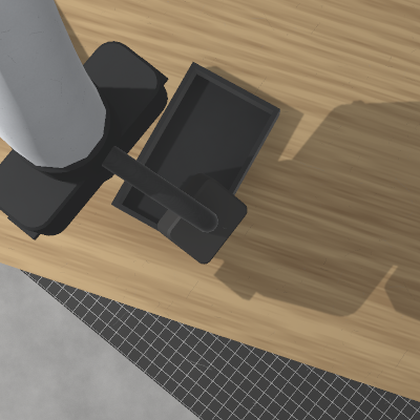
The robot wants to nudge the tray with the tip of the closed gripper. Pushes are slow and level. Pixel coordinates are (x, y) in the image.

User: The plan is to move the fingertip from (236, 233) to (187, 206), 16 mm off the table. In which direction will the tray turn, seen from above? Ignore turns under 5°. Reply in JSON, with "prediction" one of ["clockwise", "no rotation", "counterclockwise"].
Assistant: {"prediction": "clockwise"}

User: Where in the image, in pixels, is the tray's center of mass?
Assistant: (197, 159)

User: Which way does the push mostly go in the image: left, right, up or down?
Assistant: left
